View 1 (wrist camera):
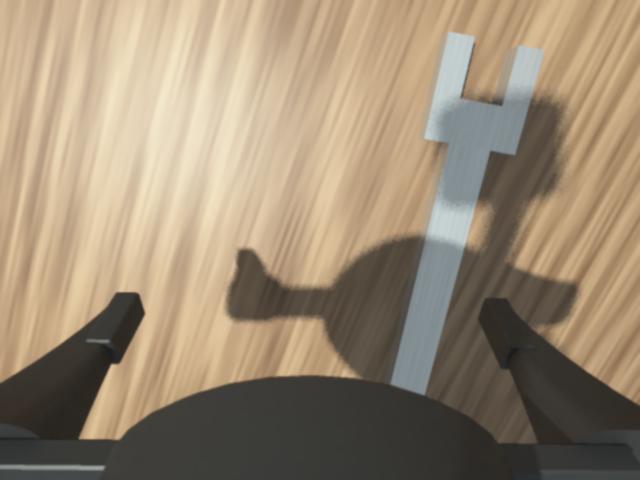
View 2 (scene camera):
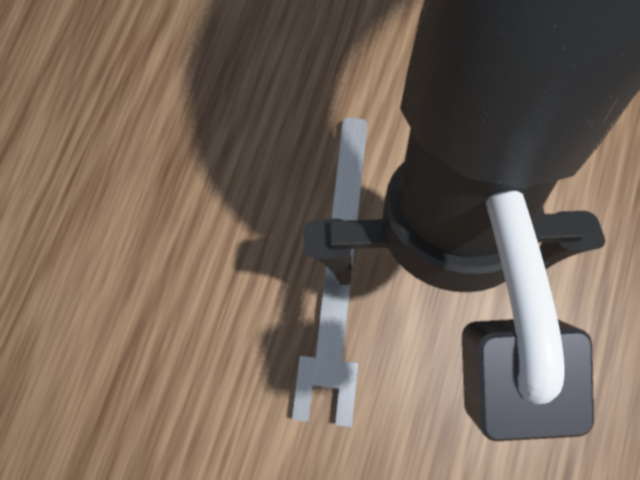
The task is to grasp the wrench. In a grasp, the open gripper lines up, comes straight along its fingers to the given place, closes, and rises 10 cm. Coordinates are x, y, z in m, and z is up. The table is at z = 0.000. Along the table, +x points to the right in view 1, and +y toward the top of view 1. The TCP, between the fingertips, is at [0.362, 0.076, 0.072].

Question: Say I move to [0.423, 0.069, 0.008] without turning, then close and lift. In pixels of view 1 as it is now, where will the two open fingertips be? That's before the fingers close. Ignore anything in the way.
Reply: [328, 263] and [549, 267]

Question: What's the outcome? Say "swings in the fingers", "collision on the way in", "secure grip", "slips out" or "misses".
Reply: secure grip
